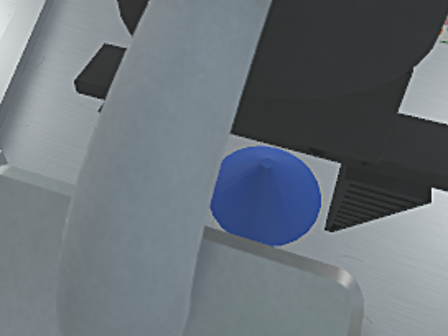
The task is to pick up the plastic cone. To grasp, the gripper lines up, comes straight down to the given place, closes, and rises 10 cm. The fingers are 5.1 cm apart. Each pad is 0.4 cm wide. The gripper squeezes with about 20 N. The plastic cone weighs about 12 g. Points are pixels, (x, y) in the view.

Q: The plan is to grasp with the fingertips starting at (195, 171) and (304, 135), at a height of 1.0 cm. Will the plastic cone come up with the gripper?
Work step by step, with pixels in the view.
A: Way in: clear.
The fingers overlap it by 0.2 cm from their tips.
They meet a corner or a slope.
That's too steep for friction to hold.
Answer: No
